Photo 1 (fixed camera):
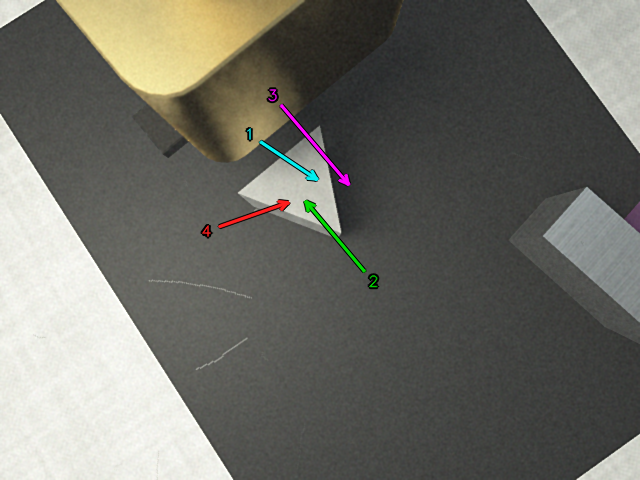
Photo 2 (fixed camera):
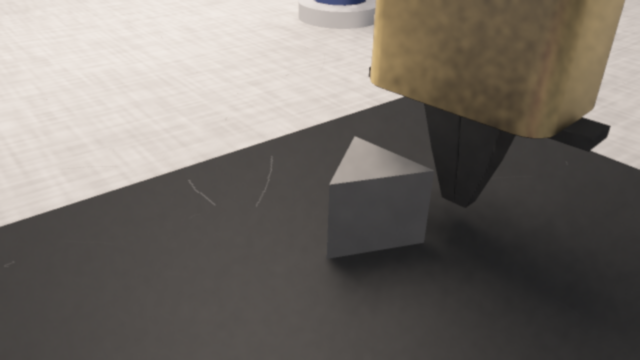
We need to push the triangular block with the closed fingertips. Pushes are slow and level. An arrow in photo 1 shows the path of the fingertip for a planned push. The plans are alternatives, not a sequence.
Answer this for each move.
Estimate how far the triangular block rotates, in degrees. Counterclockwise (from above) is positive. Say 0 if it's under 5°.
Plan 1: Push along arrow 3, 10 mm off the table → -62
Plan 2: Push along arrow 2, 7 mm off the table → 0
